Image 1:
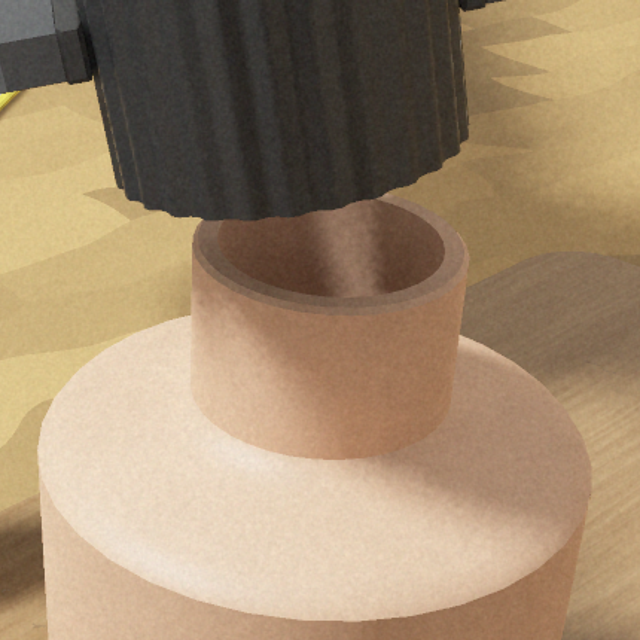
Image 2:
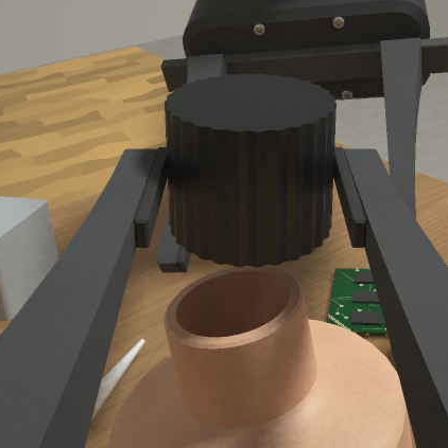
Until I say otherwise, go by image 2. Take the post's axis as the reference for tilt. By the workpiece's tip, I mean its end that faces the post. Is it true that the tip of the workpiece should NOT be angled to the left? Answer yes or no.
yes
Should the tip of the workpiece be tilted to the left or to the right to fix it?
The tip should be tilted to the right.
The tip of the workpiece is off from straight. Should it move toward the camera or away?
toward
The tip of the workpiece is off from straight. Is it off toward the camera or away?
away
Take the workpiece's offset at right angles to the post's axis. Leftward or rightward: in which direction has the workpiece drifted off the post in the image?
Rightward
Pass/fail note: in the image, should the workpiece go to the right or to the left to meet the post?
To the left
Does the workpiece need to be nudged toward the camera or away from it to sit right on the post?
Toward it
